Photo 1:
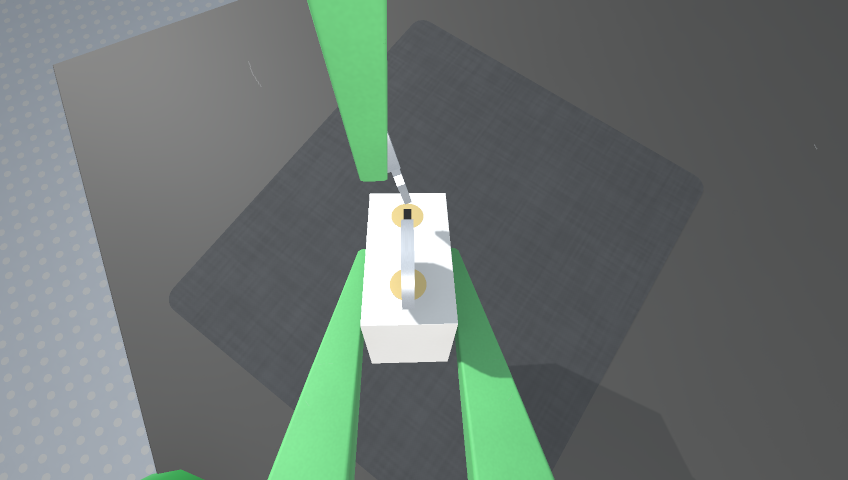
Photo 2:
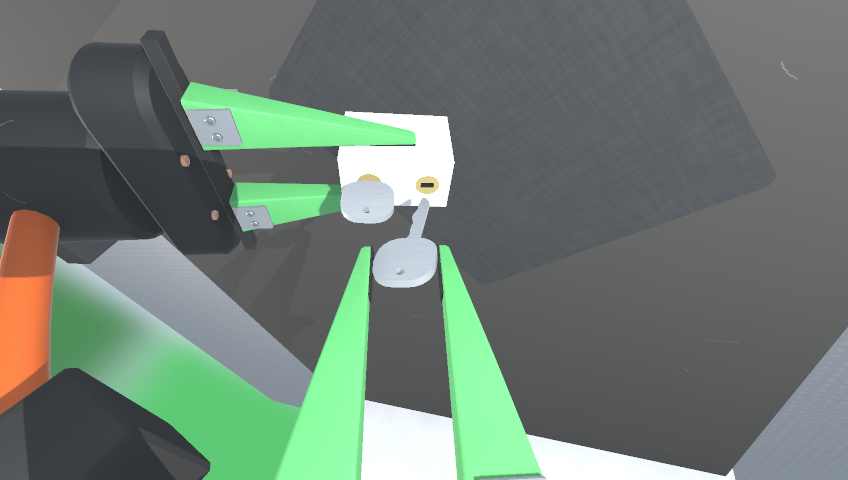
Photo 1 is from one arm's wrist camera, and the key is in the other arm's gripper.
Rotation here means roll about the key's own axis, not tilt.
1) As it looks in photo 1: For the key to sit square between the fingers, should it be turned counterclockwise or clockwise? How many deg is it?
11° clockwise
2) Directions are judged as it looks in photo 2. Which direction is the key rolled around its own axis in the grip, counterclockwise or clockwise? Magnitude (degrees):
11° counterclockwise
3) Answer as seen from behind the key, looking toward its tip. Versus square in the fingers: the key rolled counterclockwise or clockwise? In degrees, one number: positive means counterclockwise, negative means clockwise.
11
